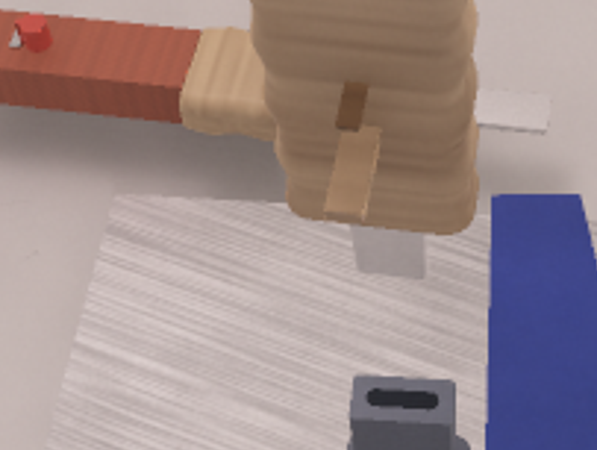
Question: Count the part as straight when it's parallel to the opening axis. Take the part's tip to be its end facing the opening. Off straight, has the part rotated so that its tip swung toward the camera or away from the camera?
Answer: Away from the camera
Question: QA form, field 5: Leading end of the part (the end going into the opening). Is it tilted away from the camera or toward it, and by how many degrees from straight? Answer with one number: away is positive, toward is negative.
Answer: 6°
